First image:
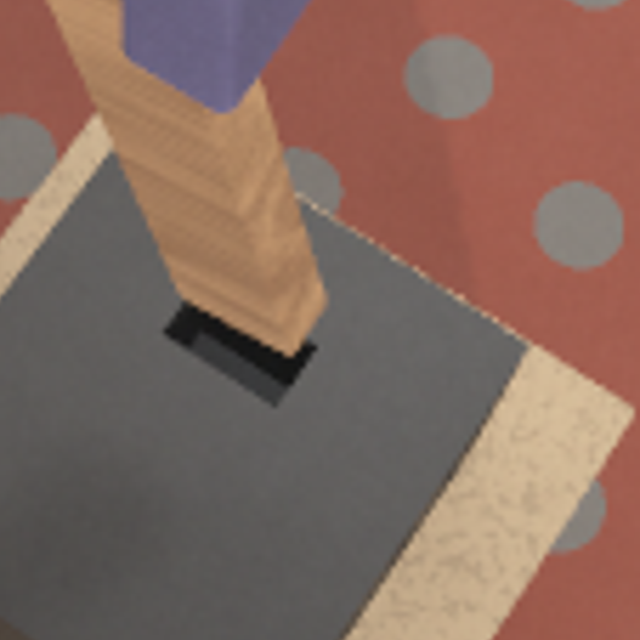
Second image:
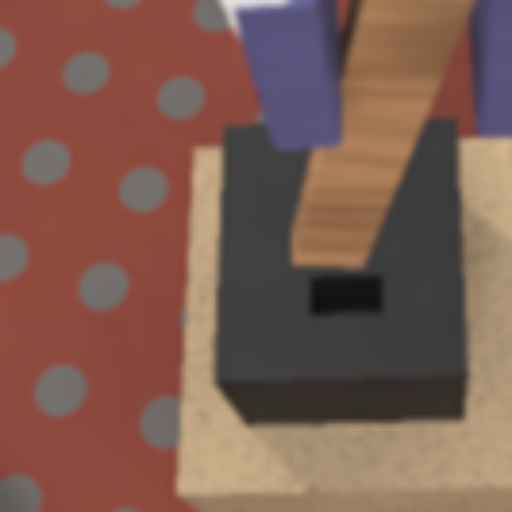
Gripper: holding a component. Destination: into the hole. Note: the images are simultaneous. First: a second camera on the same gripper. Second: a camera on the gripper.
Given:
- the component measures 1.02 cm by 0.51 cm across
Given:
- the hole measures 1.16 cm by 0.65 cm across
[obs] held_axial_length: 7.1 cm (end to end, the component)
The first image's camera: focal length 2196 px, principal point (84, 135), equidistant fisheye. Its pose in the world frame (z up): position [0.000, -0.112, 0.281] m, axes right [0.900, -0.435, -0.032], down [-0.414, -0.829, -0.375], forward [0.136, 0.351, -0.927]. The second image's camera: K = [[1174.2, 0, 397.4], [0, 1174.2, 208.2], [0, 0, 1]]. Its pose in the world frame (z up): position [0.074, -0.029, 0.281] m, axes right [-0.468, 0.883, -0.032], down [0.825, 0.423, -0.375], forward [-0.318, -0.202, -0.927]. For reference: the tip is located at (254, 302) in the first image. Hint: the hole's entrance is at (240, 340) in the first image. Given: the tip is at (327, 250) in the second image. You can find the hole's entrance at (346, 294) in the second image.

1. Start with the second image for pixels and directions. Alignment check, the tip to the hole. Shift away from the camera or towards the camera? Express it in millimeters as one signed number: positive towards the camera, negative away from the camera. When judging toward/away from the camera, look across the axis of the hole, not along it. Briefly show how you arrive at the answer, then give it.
The second image: tip at (327, 250), hole at (346, 294)
The first image: tip at (254, 302), hole at (240, 340)
Let g be the gap along the axis, d the offset away from the second image's camera, and s the offset to the right in the second image
s ≈ -1.2 mm
In the second image it looks 6.9 mm out along the axis: 0.31 g + 0.95 d + 0.01 s = 6.9
In the first image it looks 3.0 mm out along the axis: 0.29 g - 0.93 d + 0.23 s = 3.0
Solving: g = 16.9 mm, d = 1.8 mm
Final answer: 1.8
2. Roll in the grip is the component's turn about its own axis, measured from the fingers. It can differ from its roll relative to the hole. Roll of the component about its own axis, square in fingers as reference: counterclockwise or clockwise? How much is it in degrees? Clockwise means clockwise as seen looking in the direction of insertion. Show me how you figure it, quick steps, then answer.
Across its tip, its midline runs from (292, 250) to (361, 251)
Square in the fingers, that would run from (292, 250) to (361, 251)
So it's rolled about 0°
Final answer: 0 degrees
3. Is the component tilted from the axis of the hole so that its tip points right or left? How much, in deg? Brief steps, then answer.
Tip at (327, 250)
50 mm back along its center line: (383, 81)
If it were straight, that would be at (286, 90)
The difference has a component of 96.6 px right
At about 9.36 px/mm, that's 96.6 / 9.36 = 10.3 mm
Its top leans asin(10.3 / 50) = 12° that way, so its tip points left
Final answer: left, 12 degrees
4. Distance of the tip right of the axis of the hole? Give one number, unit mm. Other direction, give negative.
-1.2
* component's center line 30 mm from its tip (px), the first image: (186, 121)
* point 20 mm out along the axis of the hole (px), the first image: (249, 264)
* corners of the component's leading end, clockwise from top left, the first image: (216, 246), (327, 305), (292, 359), (181, 299)
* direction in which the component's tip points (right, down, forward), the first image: [0.21, 0.46, 0.86]
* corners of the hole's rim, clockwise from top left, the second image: (309, 276), (382, 274), (382, 313), (309, 315)
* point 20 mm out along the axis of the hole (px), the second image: (335, 251)
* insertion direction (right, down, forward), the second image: [0.03, 0.37, 0.93]
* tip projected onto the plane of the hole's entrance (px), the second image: (336, 286)
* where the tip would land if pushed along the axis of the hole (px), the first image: (246, 362)
